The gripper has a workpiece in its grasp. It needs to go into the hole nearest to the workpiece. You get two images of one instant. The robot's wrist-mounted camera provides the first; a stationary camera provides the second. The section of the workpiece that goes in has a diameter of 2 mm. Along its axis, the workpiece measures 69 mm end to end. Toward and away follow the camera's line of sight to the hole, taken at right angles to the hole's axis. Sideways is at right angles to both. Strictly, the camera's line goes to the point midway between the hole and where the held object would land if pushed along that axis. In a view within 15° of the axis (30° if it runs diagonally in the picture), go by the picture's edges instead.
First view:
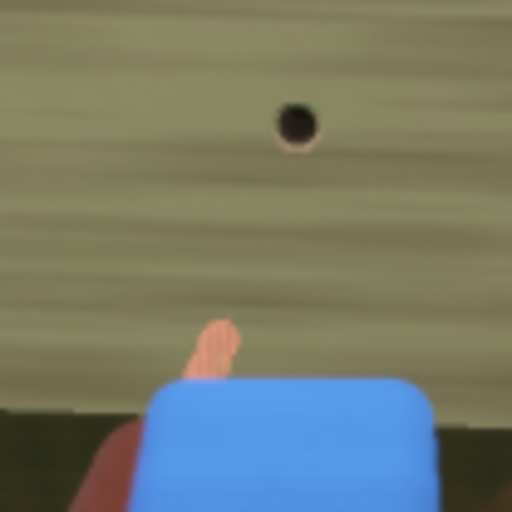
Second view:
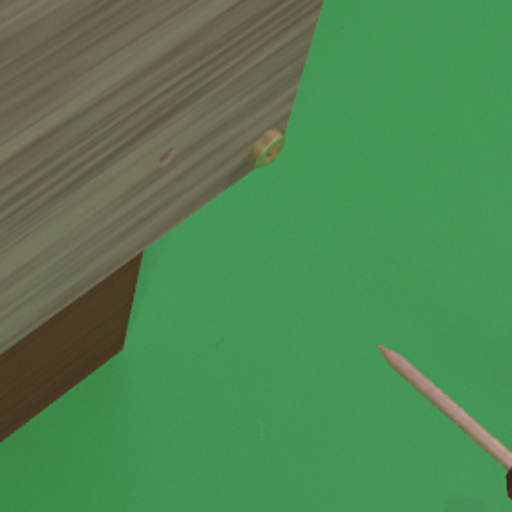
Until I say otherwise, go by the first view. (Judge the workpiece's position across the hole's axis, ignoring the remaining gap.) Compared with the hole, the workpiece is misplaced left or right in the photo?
Left
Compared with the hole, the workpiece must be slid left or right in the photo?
Right
